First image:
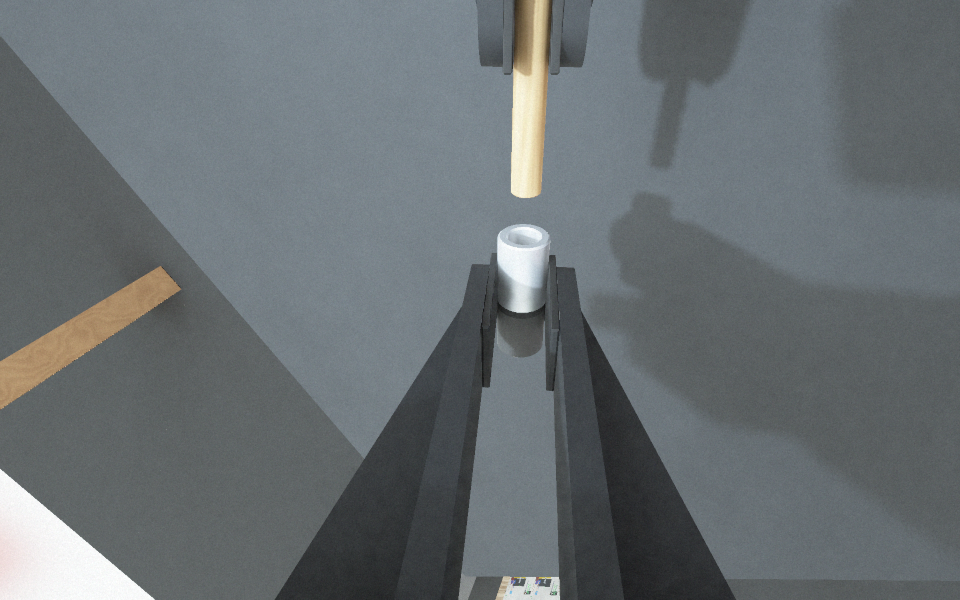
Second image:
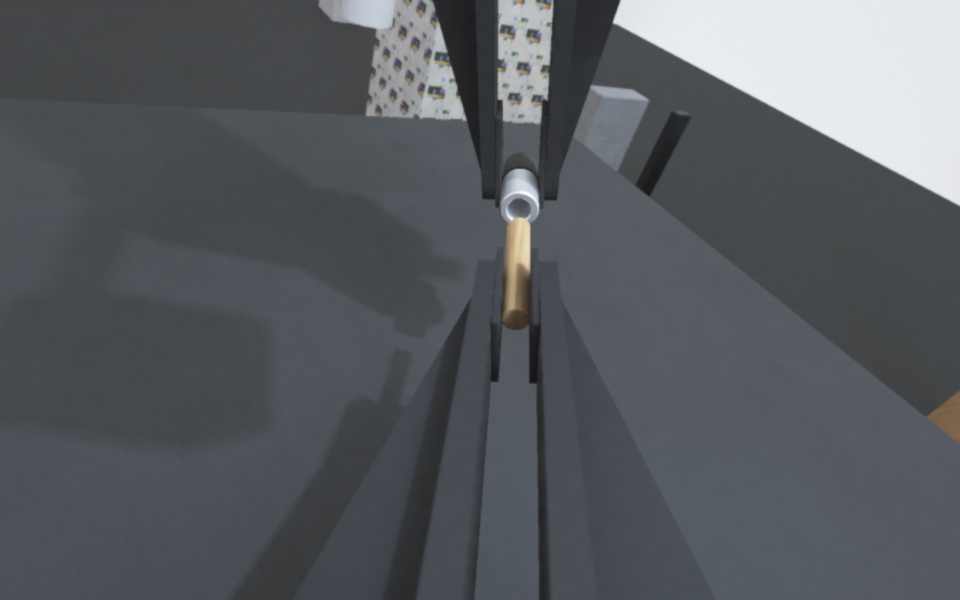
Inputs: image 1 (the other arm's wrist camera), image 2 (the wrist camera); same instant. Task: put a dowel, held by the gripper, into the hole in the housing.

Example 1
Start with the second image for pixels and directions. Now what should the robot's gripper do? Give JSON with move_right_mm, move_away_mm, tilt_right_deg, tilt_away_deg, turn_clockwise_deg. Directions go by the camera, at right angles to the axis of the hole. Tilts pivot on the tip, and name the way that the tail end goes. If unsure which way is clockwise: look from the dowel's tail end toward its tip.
{"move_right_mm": 0.0, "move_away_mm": 0.0, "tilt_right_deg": 0, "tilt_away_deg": 0, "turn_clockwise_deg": 0}
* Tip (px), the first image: [525, 192]
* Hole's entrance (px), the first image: [524, 235]
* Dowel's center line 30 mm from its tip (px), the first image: [532, 22]
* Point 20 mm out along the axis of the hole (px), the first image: [528, 141]
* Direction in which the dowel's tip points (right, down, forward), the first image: [0.01, 0.80, 0.60]
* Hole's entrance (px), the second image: [519, 210]
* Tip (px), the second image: [518, 227]
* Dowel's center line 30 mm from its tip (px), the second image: [516, 293]
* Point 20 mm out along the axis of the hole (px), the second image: [517, 246]
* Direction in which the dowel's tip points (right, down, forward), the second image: [0.07, -0.59, 0.80]
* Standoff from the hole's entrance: 9.9 mm
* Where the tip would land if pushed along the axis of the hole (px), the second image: [519, 210]
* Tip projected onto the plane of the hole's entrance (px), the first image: [524, 235]
